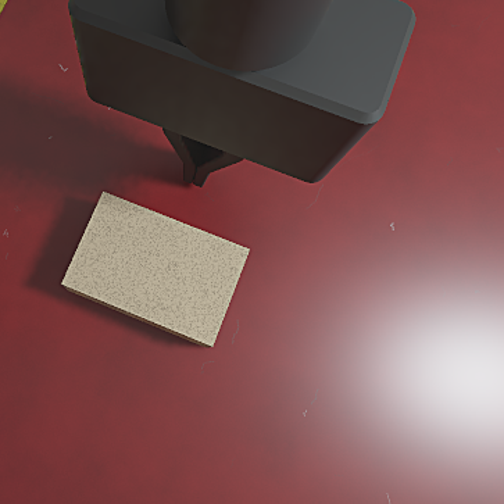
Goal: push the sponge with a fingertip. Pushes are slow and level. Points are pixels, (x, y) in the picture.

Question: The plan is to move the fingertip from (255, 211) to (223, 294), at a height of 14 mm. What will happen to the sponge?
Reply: It slides, and turns clockwise by about 30° (seen from above).
